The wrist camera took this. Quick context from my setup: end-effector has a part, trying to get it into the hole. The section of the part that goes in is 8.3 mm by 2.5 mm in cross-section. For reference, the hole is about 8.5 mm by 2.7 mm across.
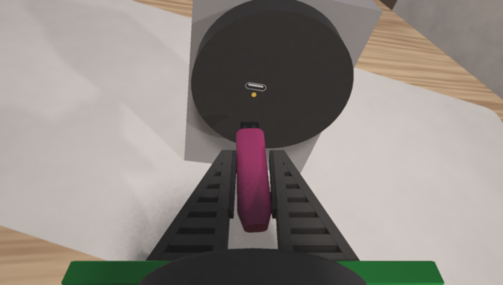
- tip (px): [249, 123]
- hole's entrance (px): [255, 86]
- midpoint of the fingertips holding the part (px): [252, 155]
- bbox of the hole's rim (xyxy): [246, 83, 265, 90]
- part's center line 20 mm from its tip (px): [251, 159]
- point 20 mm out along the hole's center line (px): [257, 116]
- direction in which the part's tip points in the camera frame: [-0.05, -0.71, 0.70]
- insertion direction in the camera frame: [-0.02, -0.70, 0.72]
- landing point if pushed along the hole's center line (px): [248, 106]

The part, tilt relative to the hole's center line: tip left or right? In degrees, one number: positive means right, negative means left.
-1.8

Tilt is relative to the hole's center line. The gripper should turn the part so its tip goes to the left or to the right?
So the tip goes to the right.

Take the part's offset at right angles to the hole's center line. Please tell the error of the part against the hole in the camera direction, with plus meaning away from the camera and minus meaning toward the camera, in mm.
+11.0 mm

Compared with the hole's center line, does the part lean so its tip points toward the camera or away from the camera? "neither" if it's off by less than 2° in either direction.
neither

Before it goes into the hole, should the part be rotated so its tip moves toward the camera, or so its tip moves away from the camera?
It should be rotated so its tip moves away from the camera.

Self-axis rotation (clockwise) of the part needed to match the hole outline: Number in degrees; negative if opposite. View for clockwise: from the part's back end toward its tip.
11.6

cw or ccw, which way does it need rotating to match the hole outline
cw

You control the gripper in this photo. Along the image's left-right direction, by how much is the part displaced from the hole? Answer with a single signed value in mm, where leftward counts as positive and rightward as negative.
+3.4 mm

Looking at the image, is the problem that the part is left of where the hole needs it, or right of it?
It's left of it.
